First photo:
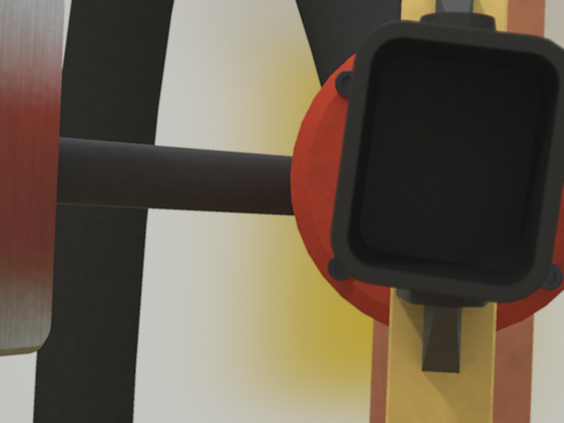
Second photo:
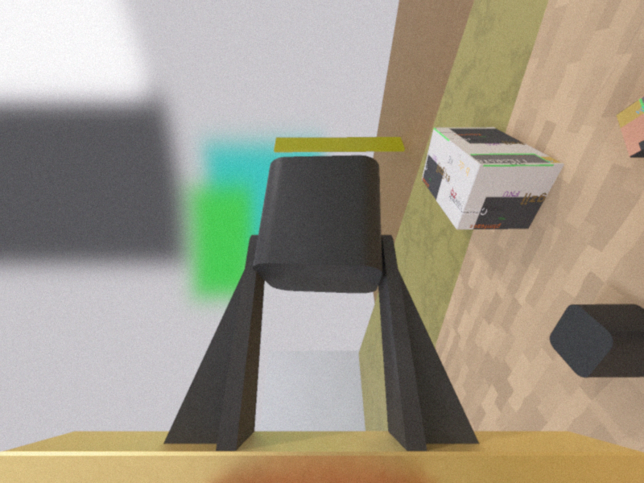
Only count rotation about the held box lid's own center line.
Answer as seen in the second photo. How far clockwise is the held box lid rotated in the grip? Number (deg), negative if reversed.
-6

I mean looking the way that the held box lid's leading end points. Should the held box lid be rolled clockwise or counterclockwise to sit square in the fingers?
clockwise

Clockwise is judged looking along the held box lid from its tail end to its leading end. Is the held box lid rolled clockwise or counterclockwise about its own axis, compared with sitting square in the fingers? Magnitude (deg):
counterclockwise, 6°
